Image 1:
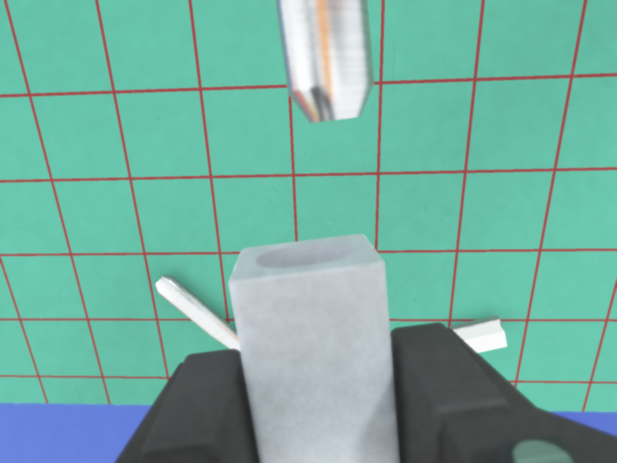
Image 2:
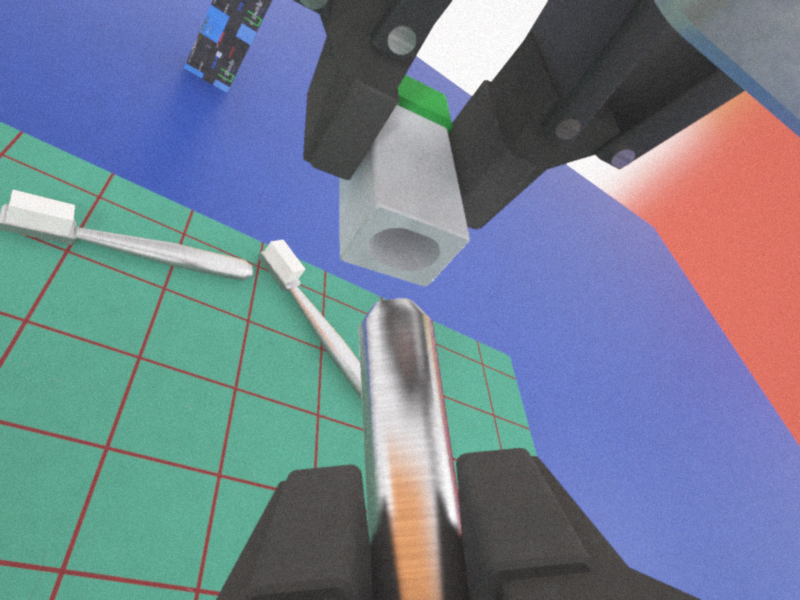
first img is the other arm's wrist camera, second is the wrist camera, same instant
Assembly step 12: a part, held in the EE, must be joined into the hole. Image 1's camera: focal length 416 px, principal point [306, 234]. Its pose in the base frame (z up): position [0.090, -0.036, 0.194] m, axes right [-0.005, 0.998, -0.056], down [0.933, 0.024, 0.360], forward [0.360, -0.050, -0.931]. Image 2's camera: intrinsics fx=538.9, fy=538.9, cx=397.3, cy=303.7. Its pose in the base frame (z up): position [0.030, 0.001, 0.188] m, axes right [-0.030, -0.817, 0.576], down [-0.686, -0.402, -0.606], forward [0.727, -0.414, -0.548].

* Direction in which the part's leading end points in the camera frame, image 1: [0.13, 0.96, 0.24]
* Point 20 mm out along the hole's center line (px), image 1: [287, 118]
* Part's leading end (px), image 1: [335, 120]
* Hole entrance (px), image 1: [304, 254]
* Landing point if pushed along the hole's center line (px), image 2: [386, 227]
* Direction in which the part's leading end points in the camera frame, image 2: [-0.08, -0.80, 0.59]
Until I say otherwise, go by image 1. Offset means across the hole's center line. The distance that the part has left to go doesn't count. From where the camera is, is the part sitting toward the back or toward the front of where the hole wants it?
front
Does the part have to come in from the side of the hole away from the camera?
No
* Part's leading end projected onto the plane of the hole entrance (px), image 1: [348, 257]
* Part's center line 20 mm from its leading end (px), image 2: [404, 417]
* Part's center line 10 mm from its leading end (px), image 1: [326, 38]
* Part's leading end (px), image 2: [393, 307]
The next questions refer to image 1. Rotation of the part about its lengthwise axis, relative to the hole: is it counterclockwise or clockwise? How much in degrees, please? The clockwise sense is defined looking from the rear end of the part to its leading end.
33° counterclockwise
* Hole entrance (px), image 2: [404, 250]
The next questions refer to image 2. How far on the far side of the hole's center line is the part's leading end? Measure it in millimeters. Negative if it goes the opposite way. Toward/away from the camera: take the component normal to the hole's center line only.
-6.8
